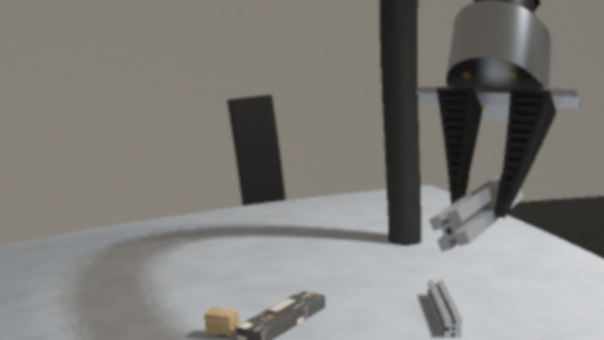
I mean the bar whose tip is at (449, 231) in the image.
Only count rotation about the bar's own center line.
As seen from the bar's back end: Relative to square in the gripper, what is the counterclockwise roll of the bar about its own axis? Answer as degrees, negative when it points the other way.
-23
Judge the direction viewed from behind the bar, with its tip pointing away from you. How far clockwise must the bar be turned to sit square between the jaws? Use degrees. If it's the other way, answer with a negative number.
-23
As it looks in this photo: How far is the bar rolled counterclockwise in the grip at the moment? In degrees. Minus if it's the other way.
23
